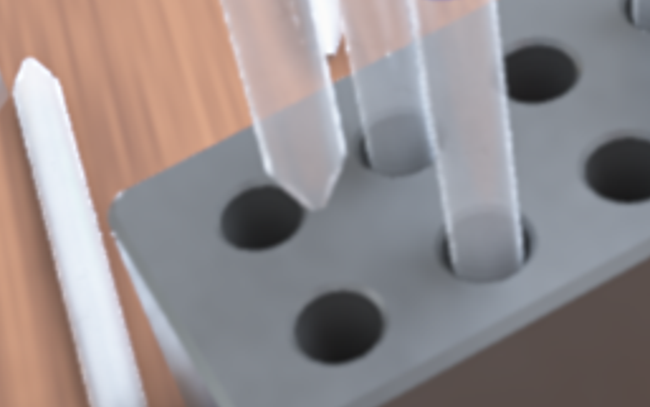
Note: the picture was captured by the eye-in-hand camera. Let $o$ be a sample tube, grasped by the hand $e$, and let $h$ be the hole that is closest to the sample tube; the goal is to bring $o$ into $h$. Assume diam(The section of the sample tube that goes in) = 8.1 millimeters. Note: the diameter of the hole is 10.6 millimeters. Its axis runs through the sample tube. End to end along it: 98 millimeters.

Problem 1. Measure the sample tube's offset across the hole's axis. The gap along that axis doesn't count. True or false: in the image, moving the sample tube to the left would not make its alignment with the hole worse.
True
